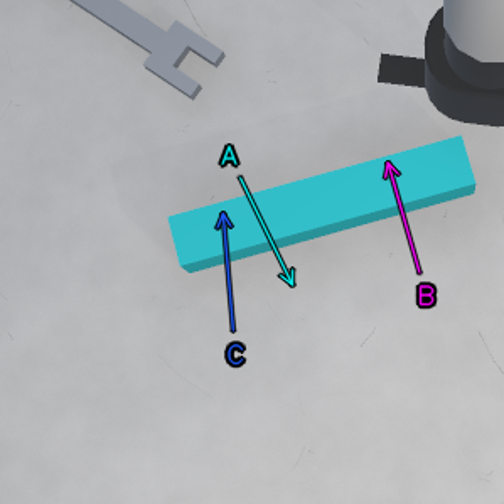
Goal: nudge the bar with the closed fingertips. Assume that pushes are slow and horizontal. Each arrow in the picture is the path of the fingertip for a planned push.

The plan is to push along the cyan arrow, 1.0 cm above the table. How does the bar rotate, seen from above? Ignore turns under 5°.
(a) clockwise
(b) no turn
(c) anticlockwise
c
